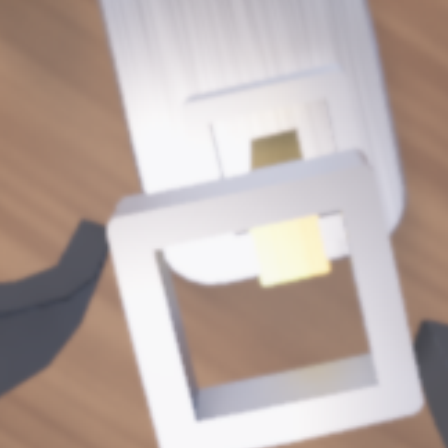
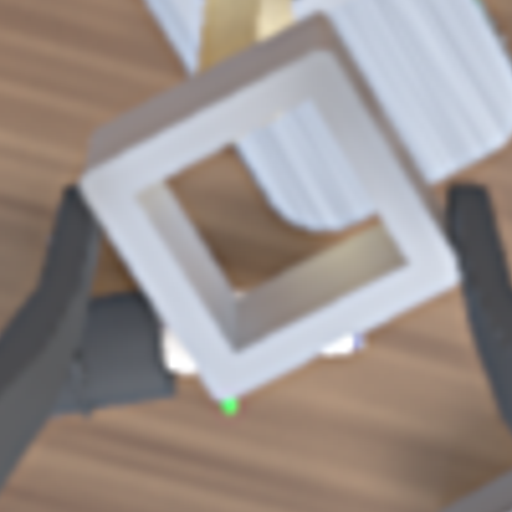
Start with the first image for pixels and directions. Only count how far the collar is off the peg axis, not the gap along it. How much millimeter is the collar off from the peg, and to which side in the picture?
3 mm to the left
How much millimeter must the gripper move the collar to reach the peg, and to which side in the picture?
3 mm to the right
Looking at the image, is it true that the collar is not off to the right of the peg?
Yes
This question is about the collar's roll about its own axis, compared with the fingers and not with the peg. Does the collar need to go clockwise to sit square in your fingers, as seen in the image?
Yes
